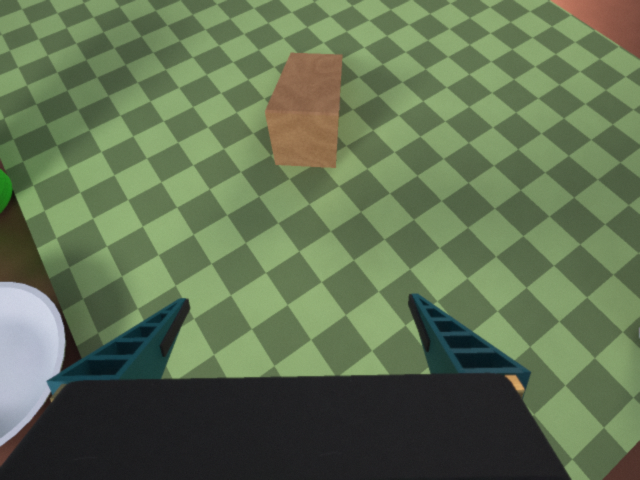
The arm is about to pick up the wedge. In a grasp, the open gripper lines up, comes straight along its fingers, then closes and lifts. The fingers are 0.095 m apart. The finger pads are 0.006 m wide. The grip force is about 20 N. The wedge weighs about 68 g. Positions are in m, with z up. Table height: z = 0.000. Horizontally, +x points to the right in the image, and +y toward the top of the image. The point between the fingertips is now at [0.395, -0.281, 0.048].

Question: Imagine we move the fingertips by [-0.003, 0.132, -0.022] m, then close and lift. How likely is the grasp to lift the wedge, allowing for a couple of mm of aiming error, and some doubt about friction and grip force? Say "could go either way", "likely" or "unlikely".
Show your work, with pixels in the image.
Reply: Open fingertips: [227, 109] and [376, 106]
Their height above the table: 0.026 m
Way in: clear.
The fingers overlap it by 0.036 m from their tips.
Width at the pads: 0.043 m
Once gripped, the pads press on it head-on.
Weight: about 68 g
Center of mass: [309, 106]
The pads can hold that.
Answer: likely

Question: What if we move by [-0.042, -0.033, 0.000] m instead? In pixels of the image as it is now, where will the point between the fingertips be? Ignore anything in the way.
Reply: [191, 382]

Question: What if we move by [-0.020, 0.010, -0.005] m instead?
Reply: [256, 282]

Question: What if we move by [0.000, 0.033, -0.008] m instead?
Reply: [301, 238]

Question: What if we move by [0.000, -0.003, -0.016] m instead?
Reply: [300, 317]

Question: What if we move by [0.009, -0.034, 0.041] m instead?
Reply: [316, 379]

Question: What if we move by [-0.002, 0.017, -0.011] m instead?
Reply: [297, 271]
